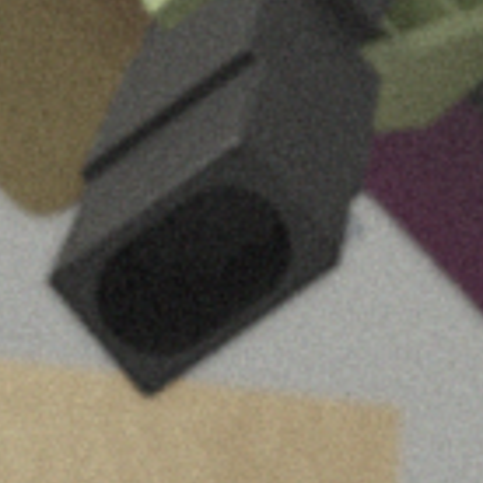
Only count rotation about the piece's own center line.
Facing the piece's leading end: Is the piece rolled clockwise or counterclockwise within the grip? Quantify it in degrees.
Clockwise, 5 degrees
